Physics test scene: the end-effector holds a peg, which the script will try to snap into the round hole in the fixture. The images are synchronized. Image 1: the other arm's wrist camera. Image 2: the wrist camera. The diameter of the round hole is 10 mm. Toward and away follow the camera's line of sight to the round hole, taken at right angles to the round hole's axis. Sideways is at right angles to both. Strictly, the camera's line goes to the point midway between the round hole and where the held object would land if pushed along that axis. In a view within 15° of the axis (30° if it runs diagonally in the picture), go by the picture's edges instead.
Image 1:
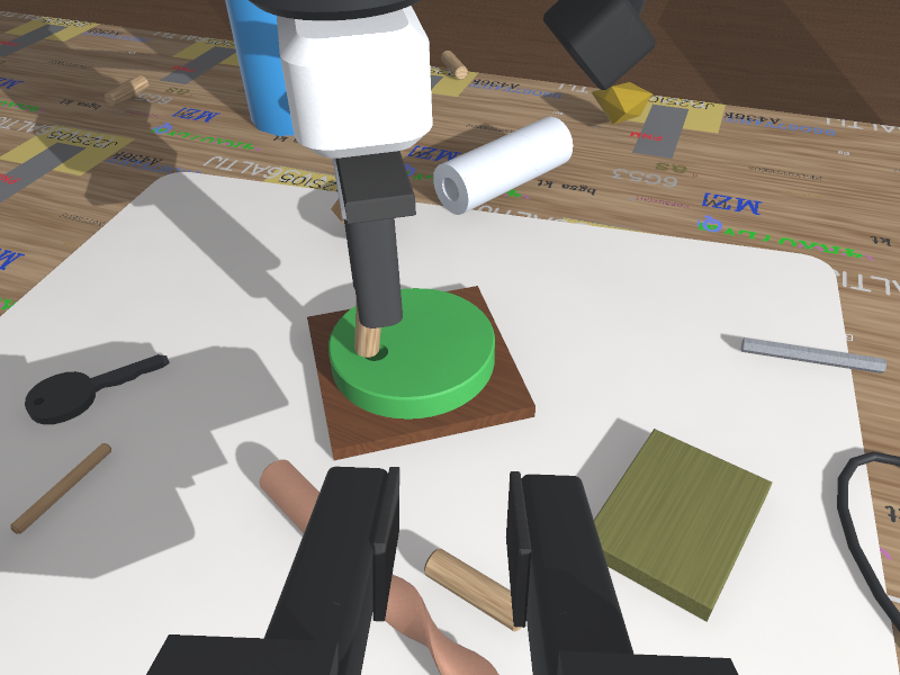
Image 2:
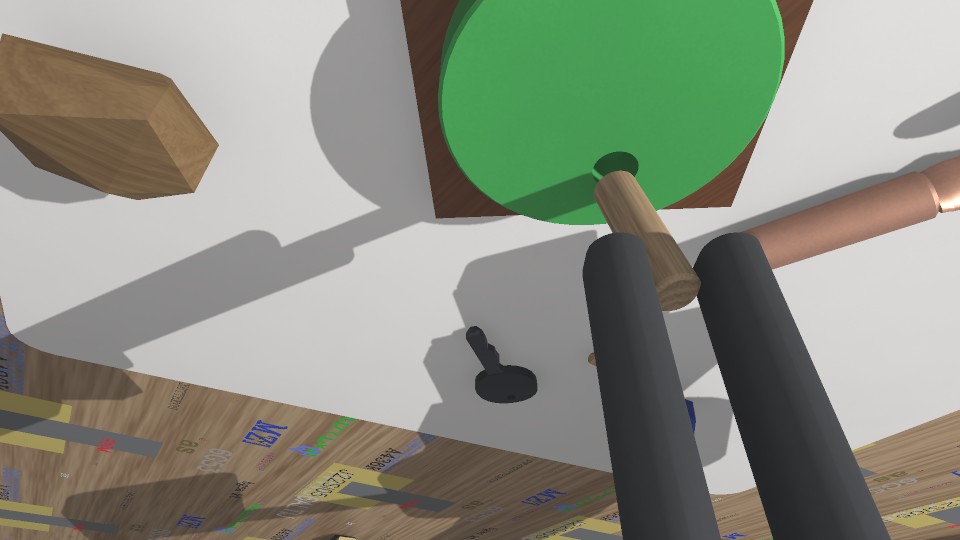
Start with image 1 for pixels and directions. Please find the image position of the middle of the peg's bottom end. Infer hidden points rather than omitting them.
(366, 349)
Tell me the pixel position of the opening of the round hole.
(375, 352)
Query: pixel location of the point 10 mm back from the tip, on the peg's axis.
(367, 332)
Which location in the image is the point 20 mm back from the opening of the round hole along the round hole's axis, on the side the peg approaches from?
(370, 312)
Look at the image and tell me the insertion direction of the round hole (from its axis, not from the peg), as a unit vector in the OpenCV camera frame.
[0.02, 0.75, 0.66]
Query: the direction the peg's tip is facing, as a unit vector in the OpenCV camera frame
[-0.12, 0.65, 0.75]
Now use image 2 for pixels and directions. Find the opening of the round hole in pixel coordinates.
(615, 169)
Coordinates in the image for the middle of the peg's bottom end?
(613, 187)
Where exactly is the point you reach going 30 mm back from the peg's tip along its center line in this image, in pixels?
(668, 280)
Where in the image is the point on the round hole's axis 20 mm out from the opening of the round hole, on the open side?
(631, 236)
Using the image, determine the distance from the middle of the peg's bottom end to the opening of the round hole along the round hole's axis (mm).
2 mm
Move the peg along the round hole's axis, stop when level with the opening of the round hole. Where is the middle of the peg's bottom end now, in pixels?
(612, 180)
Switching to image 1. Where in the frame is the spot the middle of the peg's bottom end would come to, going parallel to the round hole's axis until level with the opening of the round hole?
(367, 353)
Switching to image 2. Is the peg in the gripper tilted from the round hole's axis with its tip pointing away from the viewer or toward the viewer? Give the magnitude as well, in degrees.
away, 3 deg
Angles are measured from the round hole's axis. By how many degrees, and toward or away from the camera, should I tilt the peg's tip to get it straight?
3 degrees, toward the camera.
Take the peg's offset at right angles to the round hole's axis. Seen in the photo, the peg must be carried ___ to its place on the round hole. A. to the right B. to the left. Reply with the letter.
A
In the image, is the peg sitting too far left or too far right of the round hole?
Left
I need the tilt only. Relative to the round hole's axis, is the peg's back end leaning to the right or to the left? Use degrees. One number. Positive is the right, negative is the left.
11
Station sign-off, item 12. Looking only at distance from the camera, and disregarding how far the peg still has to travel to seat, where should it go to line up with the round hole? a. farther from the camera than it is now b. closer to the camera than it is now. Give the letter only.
b
